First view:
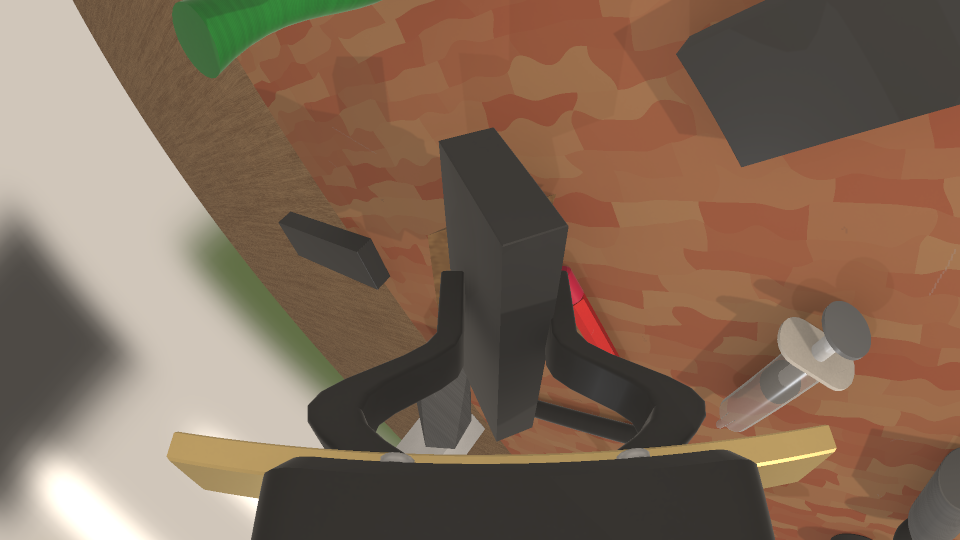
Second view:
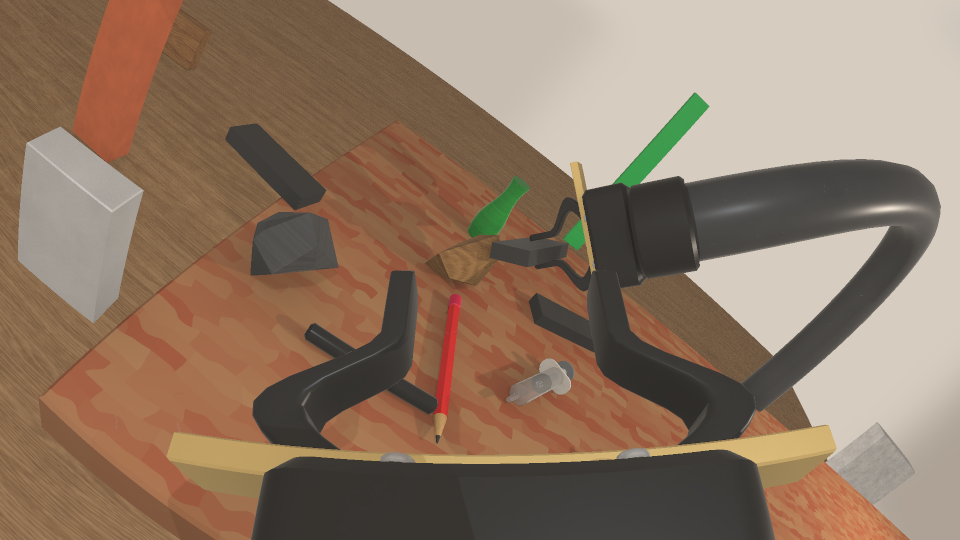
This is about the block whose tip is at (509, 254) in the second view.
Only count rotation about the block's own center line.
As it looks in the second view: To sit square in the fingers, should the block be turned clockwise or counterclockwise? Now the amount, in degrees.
22 deg counterclockwise
